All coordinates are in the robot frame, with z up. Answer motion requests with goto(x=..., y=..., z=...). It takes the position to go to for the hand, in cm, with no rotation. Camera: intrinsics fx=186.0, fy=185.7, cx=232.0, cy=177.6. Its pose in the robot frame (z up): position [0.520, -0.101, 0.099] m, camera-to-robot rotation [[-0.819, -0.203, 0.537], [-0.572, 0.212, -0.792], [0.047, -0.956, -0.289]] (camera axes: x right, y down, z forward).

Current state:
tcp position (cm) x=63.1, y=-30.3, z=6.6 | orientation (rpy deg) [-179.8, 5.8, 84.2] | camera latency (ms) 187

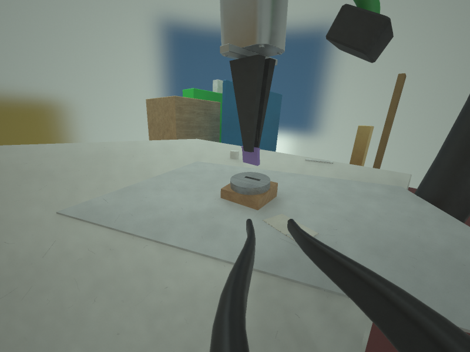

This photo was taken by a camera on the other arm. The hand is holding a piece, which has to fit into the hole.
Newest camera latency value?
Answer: 187 ms
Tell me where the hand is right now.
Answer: x=63.1, y=-30.3, z=6.6
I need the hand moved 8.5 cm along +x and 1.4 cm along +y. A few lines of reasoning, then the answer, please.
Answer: Now at x=63.1, y=-30.3, z=6.6
Move by x=8.5, y=1.4, z=0.0
x: 63.1 + 8.5 = 71.6
y: -30.3 + 1.4 = -28.9
z: 6.6 + 0.0 = 6.6
Answer: goto(x=71.6, y=-28.9, z=6.6)
